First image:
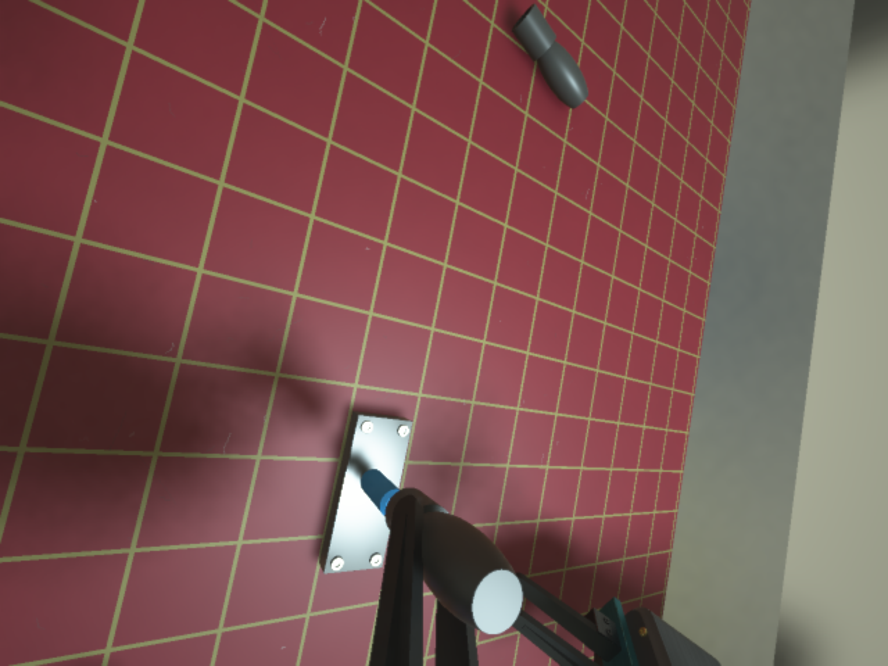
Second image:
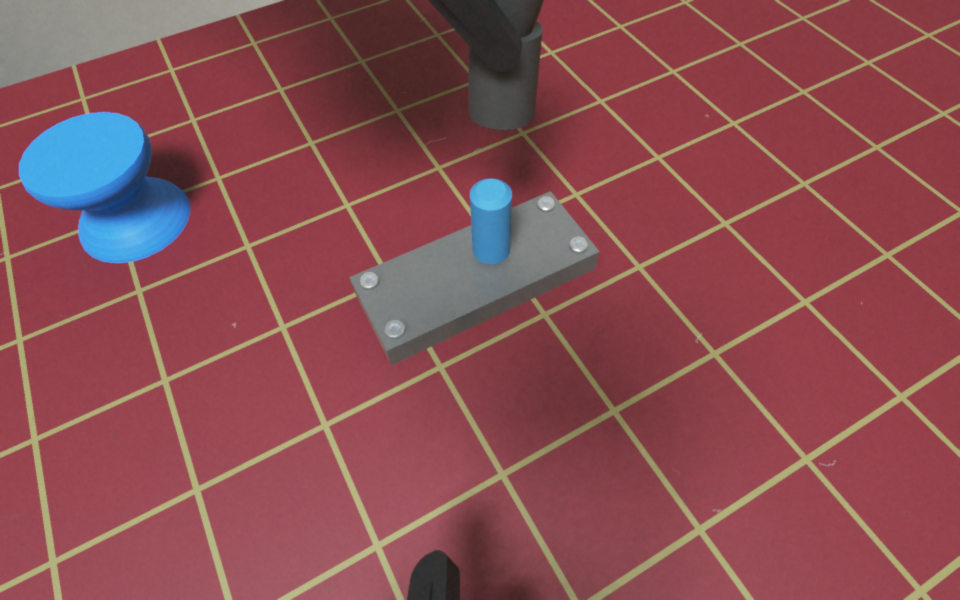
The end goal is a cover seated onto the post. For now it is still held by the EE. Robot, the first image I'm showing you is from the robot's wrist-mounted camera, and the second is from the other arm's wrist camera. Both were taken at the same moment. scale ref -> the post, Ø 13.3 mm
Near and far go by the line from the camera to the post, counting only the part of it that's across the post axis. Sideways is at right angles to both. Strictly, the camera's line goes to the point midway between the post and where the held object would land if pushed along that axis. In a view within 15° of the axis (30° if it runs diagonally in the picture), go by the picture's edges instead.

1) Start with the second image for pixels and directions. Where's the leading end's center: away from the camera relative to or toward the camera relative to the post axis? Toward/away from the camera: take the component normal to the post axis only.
away
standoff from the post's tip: 22.2 mm
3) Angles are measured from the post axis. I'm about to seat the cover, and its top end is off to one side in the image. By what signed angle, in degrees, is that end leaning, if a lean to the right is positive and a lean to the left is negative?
2°
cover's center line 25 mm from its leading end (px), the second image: (505, 23)
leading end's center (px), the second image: (501, 113)
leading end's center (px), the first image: (407, 511)
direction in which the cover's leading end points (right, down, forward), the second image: [-0.02, 0.69, 0.73]
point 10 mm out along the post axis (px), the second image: (490, 166)
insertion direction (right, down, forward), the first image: [-0.50, -0.04, 0.86]
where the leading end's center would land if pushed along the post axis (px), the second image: (500, 169)
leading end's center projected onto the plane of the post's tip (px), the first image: (386, 490)
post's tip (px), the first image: (394, 505)
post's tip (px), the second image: (490, 189)
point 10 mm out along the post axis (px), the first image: (403, 514)
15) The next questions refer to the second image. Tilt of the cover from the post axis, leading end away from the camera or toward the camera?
toward
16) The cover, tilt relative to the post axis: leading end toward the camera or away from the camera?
toward
